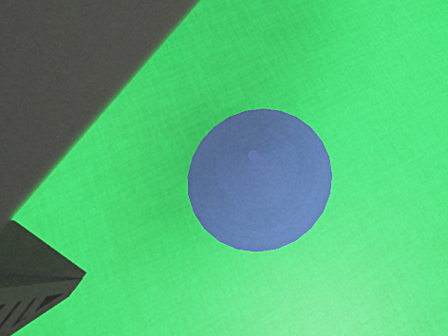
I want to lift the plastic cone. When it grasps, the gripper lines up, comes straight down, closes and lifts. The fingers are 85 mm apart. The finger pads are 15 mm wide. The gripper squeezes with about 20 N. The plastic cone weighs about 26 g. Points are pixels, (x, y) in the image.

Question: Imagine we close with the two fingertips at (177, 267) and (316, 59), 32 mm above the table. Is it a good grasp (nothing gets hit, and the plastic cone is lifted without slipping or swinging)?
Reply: No
